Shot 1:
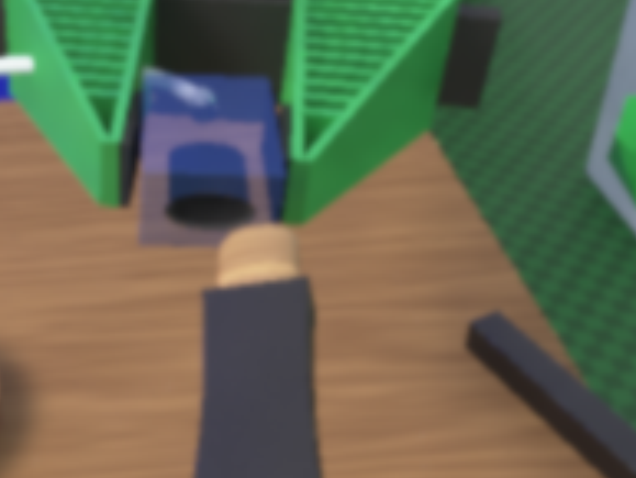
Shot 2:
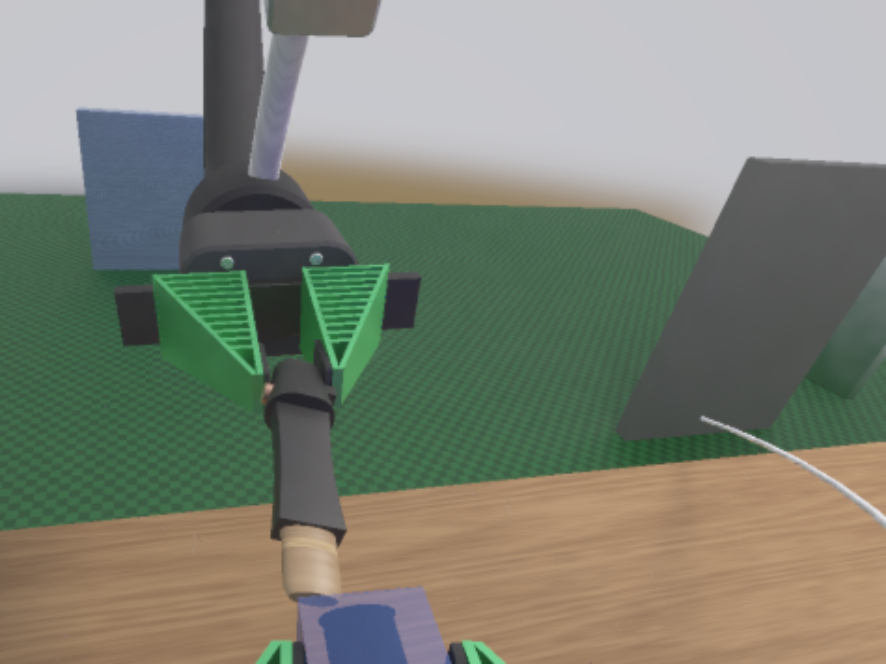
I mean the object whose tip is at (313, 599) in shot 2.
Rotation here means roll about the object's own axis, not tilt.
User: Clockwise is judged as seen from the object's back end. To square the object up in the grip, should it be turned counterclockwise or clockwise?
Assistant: clockwise
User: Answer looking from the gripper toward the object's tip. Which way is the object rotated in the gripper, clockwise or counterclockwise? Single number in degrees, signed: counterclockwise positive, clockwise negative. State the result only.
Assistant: 15.9
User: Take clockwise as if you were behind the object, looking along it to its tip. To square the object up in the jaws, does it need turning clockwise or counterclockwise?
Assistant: clockwise
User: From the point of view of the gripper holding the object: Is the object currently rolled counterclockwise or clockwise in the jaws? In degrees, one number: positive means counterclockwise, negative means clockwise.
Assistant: 15.9
